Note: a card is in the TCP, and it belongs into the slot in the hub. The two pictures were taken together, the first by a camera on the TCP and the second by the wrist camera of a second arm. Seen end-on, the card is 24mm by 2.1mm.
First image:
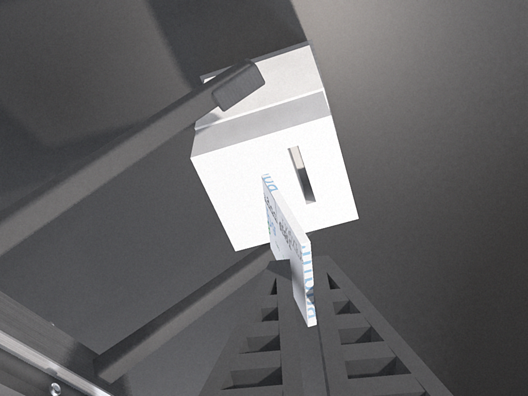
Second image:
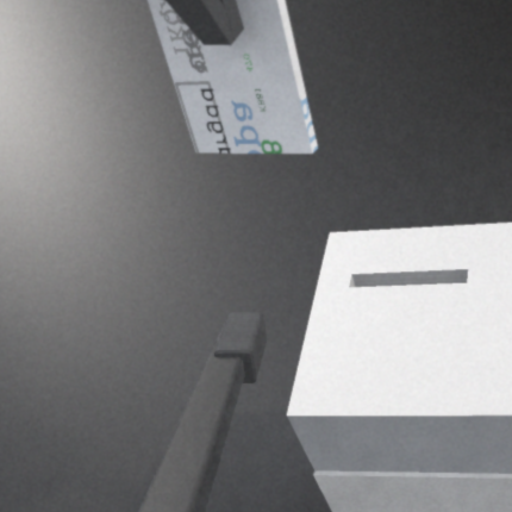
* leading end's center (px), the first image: (269, 212)
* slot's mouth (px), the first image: (302, 176)
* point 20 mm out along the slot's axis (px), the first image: (307, 208)
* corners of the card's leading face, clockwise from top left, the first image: (260, 174), (268, 172), (277, 245), (270, 247)
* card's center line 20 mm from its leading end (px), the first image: (292, 255)
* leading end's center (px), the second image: (255, 151)
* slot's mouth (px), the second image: (408, 278)
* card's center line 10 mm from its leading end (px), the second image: (240, 96)
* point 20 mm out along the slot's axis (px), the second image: (391, 209)
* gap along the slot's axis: 0.0425 m
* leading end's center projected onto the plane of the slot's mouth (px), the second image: (316, 309)
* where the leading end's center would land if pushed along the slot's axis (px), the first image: (265, 138)

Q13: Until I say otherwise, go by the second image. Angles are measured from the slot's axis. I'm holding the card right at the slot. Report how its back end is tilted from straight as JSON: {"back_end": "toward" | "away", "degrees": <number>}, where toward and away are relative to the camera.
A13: {"back_end": "away", "degrees": 14}

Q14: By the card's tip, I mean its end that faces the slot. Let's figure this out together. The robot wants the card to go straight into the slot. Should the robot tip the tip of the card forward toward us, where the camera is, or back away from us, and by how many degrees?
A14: Back away from us, 14 degrees.

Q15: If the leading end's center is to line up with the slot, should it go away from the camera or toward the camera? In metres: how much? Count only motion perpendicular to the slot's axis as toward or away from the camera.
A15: away, 0.0006 m

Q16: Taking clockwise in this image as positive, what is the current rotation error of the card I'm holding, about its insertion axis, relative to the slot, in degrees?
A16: +12°

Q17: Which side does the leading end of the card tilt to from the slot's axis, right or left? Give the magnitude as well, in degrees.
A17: left, 5°

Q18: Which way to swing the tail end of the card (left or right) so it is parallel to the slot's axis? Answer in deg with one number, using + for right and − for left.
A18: -5

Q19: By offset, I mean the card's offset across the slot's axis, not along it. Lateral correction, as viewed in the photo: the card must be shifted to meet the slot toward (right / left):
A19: Right

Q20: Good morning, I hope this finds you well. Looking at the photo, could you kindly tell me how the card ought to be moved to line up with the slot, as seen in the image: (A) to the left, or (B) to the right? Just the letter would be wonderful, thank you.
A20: B
